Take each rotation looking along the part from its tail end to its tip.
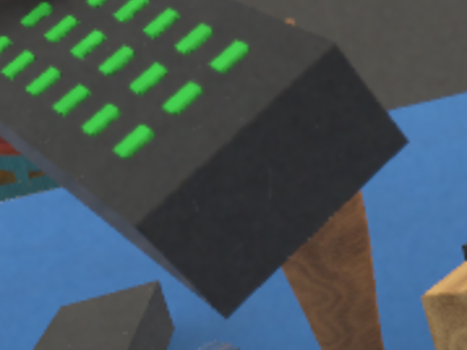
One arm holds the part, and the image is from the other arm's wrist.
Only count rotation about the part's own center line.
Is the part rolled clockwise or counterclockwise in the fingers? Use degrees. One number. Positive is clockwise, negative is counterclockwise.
27
